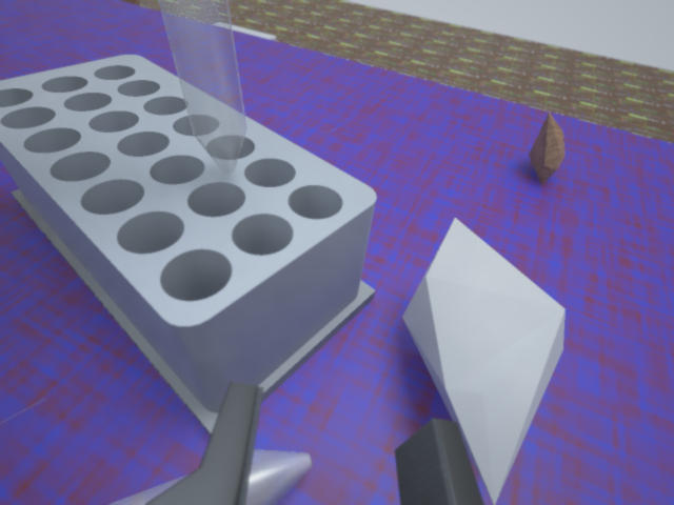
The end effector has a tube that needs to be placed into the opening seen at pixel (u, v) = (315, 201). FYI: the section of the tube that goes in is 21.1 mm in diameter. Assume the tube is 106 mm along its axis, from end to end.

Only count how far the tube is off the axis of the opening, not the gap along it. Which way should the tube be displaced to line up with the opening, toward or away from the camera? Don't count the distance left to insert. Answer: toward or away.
toward

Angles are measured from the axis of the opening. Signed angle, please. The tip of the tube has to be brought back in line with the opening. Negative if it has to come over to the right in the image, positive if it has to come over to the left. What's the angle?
3°

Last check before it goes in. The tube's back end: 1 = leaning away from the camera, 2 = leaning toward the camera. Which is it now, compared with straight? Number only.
1

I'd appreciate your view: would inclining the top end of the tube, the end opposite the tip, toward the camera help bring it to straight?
Yes

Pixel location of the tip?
(228, 170)

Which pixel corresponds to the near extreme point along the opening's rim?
(318, 219)

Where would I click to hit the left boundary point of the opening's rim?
(288, 202)

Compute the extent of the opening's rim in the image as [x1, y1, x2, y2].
[288, 185, 342, 219]

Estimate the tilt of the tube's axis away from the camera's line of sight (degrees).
59

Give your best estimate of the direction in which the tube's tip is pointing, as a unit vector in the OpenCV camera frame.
[-0.03, 0.71, 0.70]

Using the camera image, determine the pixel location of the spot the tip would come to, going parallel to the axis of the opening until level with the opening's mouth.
(229, 176)
